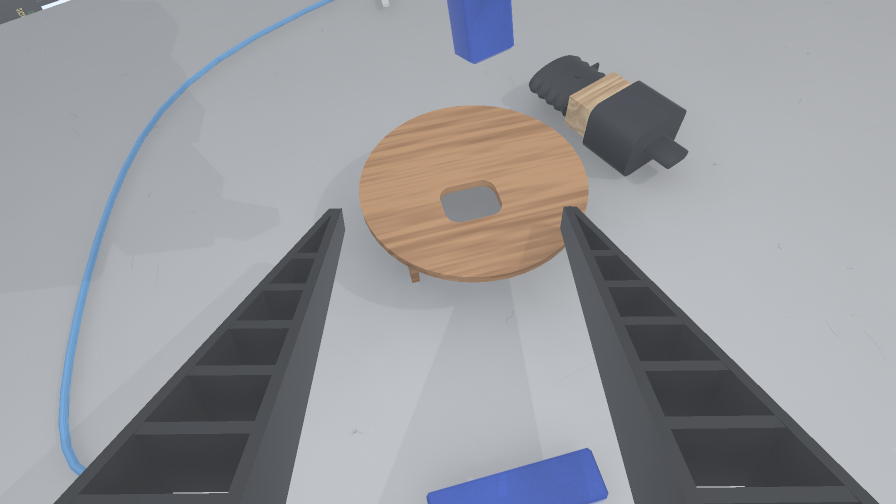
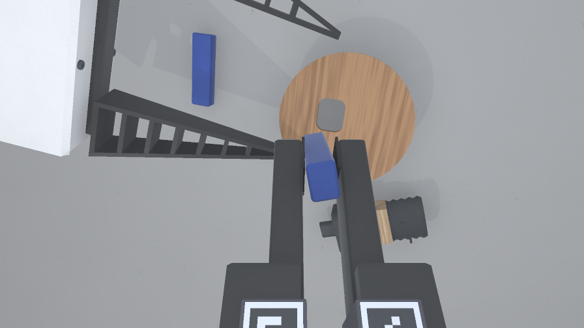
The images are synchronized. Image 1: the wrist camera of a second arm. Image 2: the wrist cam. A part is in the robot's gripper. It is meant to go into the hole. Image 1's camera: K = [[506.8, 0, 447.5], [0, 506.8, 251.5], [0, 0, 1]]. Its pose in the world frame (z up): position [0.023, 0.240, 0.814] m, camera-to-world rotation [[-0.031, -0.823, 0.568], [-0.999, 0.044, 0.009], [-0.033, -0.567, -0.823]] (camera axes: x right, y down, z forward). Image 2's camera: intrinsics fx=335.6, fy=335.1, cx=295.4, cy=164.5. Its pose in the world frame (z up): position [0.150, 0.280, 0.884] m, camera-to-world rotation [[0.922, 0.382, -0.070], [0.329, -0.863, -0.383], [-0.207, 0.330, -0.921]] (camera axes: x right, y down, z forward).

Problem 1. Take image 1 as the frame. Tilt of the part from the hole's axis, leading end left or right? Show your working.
Leading end at [484, 51]
10 mm back along its center line: [480, 13]
If it were straight, that would be at [485, 16]
The difference has a component of 5.2 px left
At about 3.96 px/mm, that's 5.2 / 3.96 = 1.3 mm
Its back end leans asin(1.3 / 10) = 7° that way, so its leading end points right
Final answer: Right
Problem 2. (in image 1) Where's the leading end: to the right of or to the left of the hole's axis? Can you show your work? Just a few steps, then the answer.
Leading end at [484, 51], hole at [470, 200]
Gap along the axis ≈ 60.4 mm
Pushed straight in, it lands at [480, 198]
Its miss has a component of 9.4 px right
Scale that way ≈ 2.74 px/mm
Offset = 9.4 / 2.74 = 3.4 mm
Final answer: Right
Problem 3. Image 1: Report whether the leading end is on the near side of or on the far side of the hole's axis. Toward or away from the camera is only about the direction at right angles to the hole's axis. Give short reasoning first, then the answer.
Image 1: leading end at [484, 51], hole at [470, 200]
Image 2: leading end at [315, 147], hole at [330, 115]
Let g be the gap along the axis, d the offset away from image 1's camera, and s the offset to the right in image 1
s ≈ 3.4 mm
In image 1 it looks 39.8 mm out along the axis: 0.65 g + 0.76 d - 0.01 s = 39.8
In image 2 it looks 1.3 mm across the axis (right is positive): 1.0 d + 0.06 s = 1.3
Solving: g = 60.0 mm, d = 1.1 mm
Final answer: Far side
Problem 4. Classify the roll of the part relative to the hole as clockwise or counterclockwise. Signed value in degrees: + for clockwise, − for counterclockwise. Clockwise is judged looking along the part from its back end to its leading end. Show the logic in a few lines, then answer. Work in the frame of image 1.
Across its leading end, its midline runs from [465, 59] to [503, 43]
Matched to the hole, that would run from [462, 57] to [506, 45]
So it's rolled about 17° counterclockwise
Final answer: -17
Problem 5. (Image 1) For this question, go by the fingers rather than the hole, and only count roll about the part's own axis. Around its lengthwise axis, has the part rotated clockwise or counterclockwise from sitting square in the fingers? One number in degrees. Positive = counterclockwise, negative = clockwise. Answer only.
10
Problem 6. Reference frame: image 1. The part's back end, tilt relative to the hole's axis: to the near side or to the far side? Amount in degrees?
10° to the far side
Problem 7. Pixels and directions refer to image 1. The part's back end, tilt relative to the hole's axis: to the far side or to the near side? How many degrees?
10° to the far side
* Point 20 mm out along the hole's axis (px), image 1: [470, 161]
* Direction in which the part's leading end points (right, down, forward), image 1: [0.15, 0.69, 0.70]
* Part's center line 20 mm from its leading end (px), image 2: [317, 158]
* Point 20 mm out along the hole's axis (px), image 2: [326, 122]
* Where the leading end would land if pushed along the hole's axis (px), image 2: [329, 120]
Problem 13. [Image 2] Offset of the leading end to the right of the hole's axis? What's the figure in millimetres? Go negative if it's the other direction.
-0.4
